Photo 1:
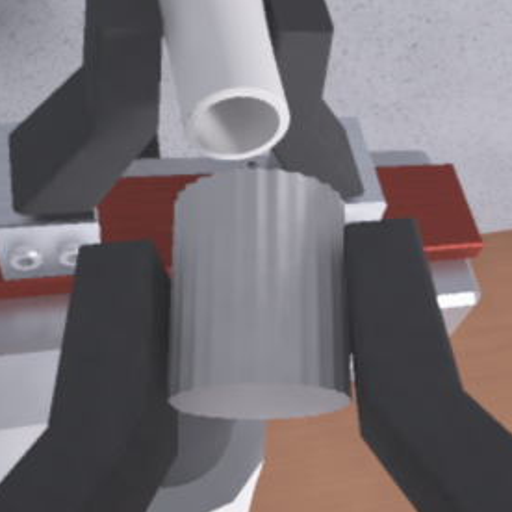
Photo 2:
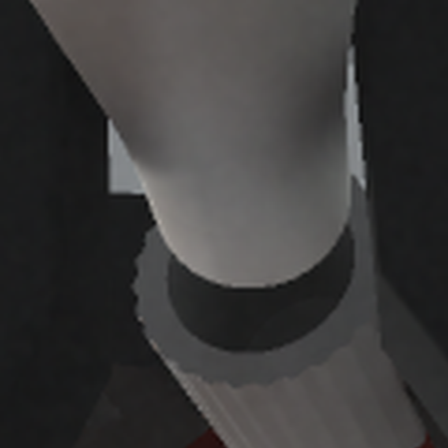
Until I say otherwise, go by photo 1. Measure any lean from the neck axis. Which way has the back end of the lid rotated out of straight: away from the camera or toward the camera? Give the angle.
Away from the camera, 6.5°

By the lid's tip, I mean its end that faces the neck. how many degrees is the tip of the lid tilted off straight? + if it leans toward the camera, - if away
+6.5°

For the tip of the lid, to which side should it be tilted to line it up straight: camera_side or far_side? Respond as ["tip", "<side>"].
["tip", "far_side"]

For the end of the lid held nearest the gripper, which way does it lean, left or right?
left
